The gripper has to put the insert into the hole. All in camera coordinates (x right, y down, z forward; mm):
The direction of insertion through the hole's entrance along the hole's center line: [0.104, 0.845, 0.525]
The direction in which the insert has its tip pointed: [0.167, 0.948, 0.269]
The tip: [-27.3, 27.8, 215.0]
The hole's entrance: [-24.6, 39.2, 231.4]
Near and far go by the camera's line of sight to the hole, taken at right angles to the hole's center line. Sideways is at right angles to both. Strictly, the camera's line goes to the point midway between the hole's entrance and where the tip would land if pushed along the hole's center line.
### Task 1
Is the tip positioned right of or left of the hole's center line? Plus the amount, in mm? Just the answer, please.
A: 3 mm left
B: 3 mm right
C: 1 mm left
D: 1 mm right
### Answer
A
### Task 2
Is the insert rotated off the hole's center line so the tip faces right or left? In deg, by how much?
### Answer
0°
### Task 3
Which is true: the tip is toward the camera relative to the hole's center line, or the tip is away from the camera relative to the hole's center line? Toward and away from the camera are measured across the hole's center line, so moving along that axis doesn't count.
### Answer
toward
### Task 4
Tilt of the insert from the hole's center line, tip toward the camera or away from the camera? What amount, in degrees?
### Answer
toward, 16°
